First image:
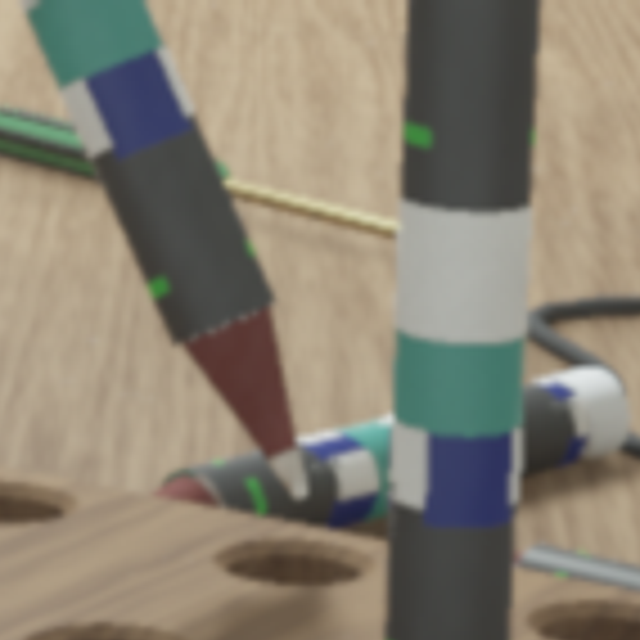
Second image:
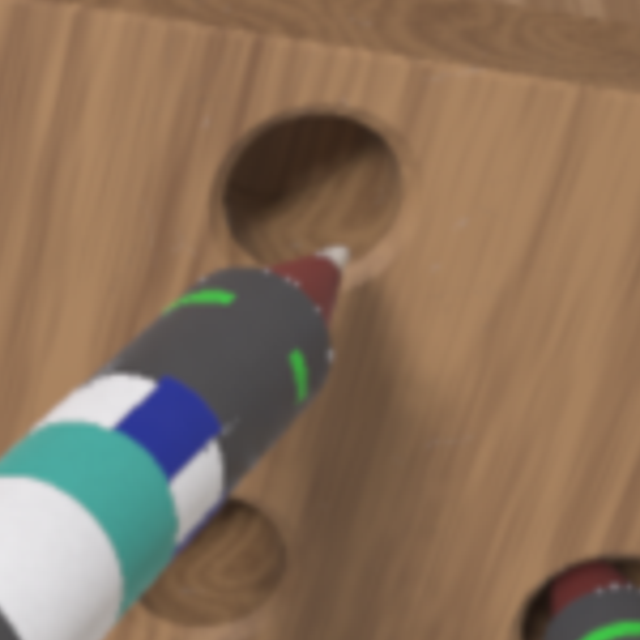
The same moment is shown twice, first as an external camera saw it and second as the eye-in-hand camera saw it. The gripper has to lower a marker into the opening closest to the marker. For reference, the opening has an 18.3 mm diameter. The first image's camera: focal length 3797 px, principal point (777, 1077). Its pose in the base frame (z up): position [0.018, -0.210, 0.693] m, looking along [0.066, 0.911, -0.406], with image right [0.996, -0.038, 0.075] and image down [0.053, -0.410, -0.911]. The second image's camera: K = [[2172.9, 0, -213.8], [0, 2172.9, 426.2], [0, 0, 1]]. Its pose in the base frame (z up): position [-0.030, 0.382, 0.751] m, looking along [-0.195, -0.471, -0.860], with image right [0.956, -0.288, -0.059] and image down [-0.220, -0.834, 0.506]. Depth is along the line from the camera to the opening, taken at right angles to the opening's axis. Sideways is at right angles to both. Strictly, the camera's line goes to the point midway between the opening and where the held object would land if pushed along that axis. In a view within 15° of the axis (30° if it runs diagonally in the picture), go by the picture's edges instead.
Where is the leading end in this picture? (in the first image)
(301, 496)
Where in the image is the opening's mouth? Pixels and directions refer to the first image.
(294, 562)
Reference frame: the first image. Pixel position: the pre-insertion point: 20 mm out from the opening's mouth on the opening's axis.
(298, 414)
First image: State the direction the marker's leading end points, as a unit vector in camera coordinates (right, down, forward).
[0.38, 0.89, 0.23]
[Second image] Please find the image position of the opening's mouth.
(315, 202)
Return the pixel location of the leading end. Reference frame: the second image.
(340, 254)
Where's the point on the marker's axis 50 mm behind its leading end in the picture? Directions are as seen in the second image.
(134, 461)
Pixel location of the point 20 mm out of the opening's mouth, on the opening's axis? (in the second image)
(346, 291)
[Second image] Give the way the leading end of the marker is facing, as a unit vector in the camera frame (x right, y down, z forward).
[0.53, -0.40, 0.75]
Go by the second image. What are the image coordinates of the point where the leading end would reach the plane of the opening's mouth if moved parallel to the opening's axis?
(325, 213)
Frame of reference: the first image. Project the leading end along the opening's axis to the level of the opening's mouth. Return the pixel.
(300, 565)
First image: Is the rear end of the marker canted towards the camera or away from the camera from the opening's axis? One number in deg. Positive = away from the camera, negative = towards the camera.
13
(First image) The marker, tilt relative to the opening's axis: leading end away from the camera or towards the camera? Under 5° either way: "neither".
Towards
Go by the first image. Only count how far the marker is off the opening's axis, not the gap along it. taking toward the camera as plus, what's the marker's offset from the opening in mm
+2 mm
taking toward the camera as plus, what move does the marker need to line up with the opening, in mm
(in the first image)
-2 mm
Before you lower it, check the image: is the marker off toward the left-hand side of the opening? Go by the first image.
No
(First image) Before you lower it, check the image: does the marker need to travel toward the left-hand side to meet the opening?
Yes
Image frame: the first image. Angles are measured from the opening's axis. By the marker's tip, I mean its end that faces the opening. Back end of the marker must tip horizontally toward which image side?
Right
